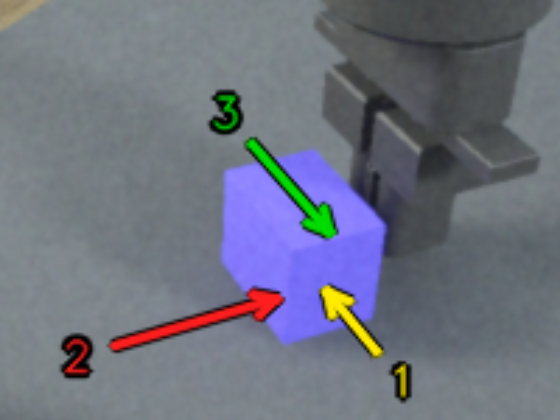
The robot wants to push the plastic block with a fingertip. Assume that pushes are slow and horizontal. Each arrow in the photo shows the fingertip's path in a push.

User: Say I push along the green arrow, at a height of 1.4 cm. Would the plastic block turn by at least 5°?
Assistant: Yes.
